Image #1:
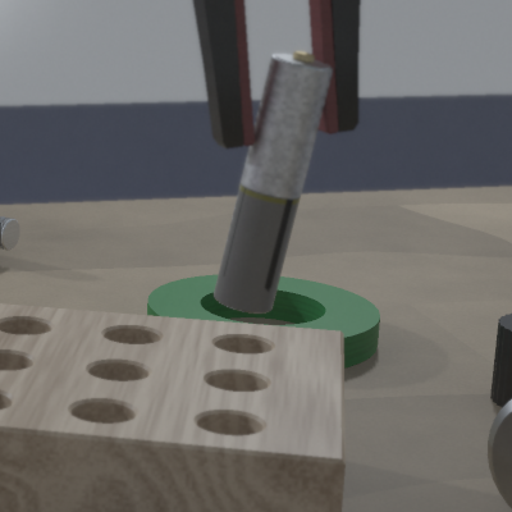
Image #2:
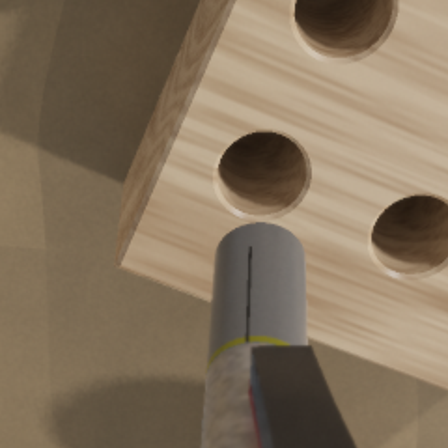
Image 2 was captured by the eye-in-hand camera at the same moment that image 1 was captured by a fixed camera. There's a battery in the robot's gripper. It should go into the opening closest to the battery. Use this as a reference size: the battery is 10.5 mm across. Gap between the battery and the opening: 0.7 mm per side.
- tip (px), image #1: x=242, y=303
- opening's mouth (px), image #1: x=230, y=422
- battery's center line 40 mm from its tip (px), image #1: x=296, y=83
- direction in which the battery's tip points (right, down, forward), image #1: [-0.19, 0.94, 0.28]
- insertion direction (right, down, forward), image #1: [-0.02, 0.97, 0.26]
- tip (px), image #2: x=259, y=258
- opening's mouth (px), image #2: x=262, y=176
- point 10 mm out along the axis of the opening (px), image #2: x=266, y=208
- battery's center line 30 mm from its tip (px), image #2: x=255, y=442
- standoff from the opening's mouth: 22.8 mm
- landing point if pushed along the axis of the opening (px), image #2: x=251, y=178
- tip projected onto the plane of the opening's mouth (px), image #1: x=234, y=425
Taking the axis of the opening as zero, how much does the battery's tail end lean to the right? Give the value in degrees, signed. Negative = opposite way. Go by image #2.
-5
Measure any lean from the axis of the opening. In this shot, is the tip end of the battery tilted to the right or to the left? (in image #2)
It's tilted to the right.
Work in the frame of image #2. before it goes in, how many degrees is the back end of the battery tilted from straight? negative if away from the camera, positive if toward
-9°
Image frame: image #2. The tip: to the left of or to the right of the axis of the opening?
left
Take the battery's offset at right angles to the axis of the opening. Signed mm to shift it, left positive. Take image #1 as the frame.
0.8 mm
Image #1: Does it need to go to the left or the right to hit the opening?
left
